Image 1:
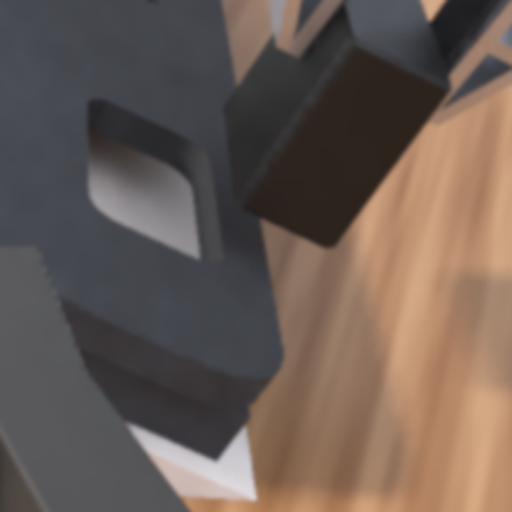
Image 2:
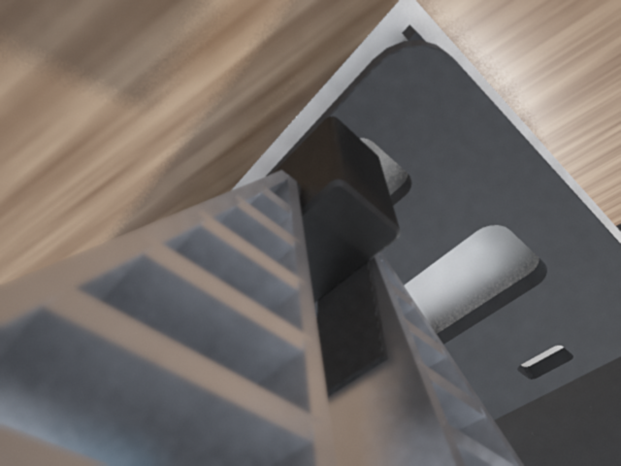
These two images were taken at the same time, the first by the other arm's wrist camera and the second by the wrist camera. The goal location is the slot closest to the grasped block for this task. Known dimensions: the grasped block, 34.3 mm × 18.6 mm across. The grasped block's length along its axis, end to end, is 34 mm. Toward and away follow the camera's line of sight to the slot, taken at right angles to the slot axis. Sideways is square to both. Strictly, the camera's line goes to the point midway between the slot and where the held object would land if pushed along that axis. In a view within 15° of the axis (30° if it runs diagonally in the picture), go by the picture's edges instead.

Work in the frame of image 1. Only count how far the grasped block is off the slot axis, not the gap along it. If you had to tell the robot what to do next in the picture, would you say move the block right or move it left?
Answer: I'd say move it left.
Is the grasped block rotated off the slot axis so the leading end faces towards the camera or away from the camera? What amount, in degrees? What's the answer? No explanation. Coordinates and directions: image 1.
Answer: 0 degrees
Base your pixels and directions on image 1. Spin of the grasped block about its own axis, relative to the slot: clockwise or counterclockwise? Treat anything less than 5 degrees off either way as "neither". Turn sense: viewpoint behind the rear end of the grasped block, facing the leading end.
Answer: neither
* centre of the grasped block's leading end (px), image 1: (274, 177)
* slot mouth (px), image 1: (152, 176)
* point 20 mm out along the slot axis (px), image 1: (212, 85)
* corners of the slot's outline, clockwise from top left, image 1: (86, 90), (208, 148), (225, 271), (89, 208)
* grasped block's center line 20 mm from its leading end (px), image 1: (340, 84)
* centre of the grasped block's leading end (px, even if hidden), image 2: (311, 180)
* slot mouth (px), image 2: (341, 203)
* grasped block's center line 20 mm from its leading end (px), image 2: (311, 222)
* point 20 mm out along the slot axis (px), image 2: (345, 241)
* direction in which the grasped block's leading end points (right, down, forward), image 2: [0.01, -0.57, 0.82]
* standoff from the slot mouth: 11.6 mm
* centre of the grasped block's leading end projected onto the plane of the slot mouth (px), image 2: (311, 161)
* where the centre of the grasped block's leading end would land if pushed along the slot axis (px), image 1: (238, 229)
